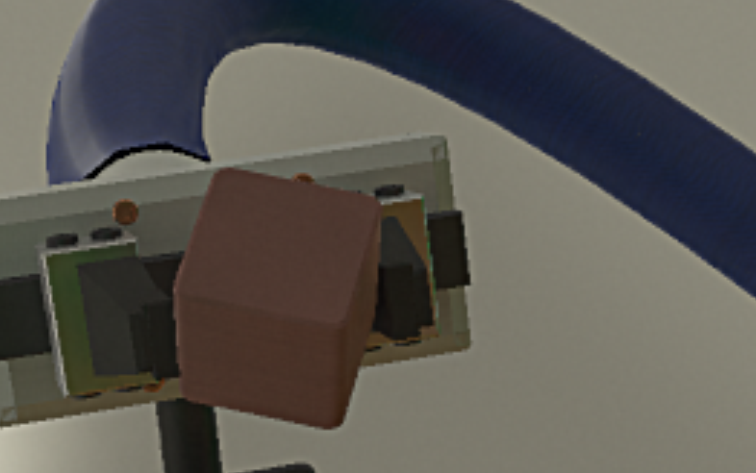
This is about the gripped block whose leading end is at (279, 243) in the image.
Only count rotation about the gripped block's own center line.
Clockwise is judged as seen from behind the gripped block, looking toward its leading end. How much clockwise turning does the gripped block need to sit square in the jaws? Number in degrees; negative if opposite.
27
